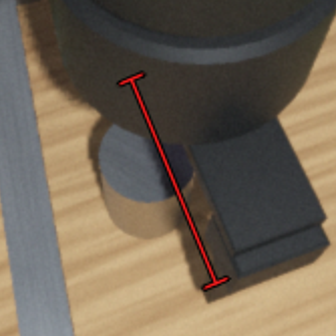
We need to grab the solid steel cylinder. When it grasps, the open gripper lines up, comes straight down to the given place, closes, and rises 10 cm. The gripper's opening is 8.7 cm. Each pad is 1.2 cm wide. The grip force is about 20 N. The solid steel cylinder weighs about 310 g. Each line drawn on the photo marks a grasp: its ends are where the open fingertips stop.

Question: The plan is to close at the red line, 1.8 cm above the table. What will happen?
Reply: It's held firmly, and lifts cleanly.
